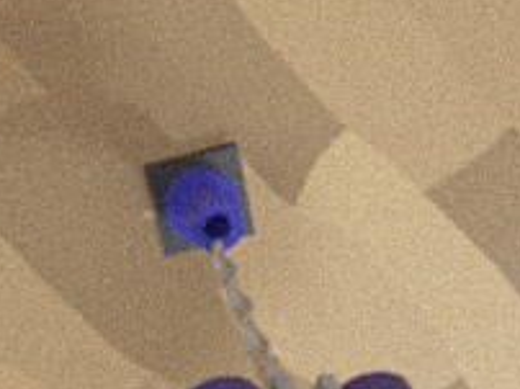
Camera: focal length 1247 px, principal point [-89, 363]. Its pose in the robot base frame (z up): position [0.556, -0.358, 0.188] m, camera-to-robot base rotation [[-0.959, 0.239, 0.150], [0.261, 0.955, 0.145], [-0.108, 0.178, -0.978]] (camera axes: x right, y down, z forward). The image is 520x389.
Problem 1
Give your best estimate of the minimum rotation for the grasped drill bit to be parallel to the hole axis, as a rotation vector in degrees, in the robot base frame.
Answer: [20, 1, 0]
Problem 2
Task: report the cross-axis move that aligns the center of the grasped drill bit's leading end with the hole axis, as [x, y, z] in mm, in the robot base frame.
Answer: [-1.0, -3.0, 0.6]
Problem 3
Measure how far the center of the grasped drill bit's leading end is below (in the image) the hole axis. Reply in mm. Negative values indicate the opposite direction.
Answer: 3.2
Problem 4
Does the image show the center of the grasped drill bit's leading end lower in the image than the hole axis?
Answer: yes
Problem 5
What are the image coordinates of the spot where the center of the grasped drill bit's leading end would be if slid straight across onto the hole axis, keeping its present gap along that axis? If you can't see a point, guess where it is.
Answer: [219, 230]
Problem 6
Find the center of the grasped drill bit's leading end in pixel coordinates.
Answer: [217, 249]
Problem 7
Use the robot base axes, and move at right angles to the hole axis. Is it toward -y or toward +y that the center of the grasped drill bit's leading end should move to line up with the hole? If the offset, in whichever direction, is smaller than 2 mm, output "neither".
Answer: -y
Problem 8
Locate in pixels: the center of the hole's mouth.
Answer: [217, 227]
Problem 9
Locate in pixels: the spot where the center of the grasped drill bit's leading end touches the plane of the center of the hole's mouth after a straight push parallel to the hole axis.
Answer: [215, 246]
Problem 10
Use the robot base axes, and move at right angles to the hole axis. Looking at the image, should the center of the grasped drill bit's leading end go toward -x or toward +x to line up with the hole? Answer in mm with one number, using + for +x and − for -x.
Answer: -1.0
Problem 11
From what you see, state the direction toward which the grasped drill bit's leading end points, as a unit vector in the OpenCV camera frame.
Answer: [-0.06, -0.64, 0.76]
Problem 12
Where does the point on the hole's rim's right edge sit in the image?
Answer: [232, 228]
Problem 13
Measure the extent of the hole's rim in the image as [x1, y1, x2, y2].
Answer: [203, 214, 232, 241]
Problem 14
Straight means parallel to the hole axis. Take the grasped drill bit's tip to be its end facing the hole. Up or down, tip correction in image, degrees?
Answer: Down 19°
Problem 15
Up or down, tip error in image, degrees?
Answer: Up 19°
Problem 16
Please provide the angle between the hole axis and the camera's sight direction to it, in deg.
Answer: 18
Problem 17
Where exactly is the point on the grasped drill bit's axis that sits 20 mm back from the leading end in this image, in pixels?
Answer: [249, 323]
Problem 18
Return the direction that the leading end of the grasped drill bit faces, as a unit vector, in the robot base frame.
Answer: [0.02, -0.52, -0.86]
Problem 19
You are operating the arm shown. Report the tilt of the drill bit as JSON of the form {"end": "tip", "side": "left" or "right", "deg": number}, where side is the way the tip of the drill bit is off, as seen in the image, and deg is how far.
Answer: {"end": "tip", "side": "left", "deg": 7}
